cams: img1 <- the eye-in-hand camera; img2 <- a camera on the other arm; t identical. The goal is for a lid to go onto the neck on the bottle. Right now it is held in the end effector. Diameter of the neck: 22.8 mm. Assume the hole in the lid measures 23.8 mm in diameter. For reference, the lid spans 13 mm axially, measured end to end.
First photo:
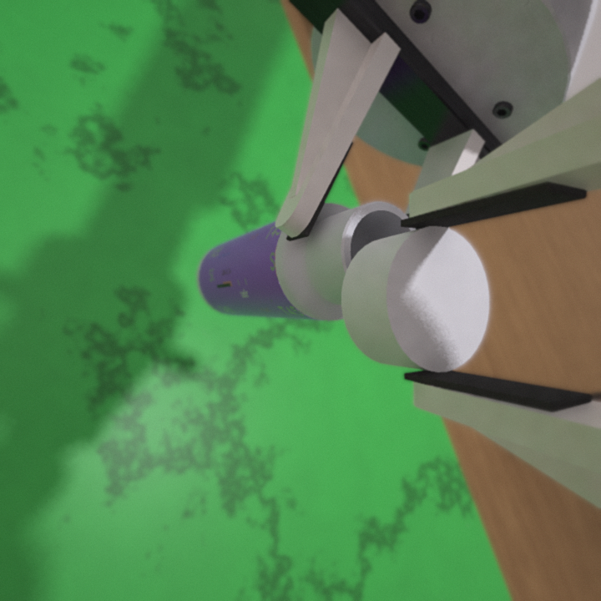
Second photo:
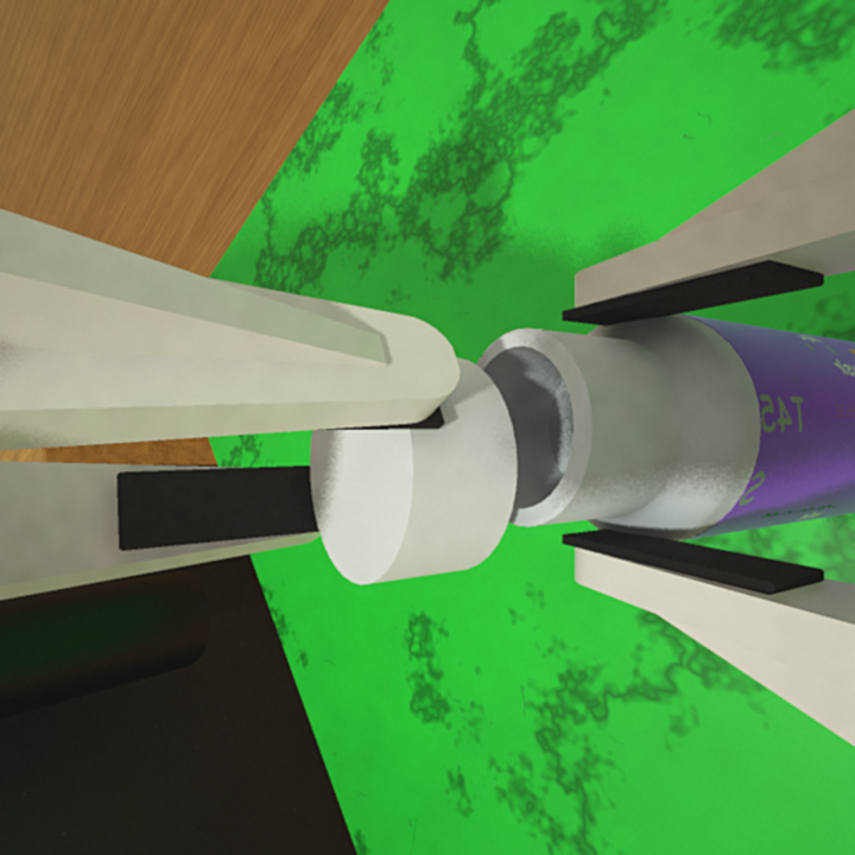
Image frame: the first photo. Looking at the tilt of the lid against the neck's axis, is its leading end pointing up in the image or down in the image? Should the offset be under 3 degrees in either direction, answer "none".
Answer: none
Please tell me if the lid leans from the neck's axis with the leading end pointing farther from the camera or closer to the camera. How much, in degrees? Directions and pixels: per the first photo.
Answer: 0 degrees
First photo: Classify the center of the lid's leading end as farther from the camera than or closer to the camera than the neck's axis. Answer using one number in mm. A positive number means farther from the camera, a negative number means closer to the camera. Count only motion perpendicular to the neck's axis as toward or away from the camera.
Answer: -1.6
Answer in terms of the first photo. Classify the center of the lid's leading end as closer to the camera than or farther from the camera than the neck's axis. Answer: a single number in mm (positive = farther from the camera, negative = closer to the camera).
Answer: -1.6
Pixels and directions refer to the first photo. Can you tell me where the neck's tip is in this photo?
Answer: [385, 253]
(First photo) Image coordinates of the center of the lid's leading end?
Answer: [392, 301]
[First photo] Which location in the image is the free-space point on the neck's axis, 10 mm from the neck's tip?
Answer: [419, 247]
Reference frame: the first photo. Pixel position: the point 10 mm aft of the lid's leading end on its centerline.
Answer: [428, 299]
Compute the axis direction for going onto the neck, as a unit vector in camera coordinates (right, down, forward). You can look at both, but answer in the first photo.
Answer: [-0.49, 0.01, 0.87]
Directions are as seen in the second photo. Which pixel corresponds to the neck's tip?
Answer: [514, 427]
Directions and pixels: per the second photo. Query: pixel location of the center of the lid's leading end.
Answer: [448, 463]
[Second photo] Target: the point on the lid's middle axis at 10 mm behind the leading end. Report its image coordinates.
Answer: [379, 464]
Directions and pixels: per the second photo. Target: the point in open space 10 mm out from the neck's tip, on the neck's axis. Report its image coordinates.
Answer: [441, 427]
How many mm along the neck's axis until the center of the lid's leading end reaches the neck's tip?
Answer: 2.8 mm
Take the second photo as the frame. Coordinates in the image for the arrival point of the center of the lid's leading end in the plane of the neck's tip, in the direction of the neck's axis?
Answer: [466, 462]
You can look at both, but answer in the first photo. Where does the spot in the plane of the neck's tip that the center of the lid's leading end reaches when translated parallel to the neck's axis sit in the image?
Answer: [383, 301]
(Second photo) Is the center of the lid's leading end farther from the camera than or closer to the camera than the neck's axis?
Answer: Farther
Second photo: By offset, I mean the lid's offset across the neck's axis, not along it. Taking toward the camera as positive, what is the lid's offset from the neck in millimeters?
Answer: -9.7 mm
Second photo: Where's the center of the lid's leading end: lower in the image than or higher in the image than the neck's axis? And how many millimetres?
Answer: 4.1 mm lower
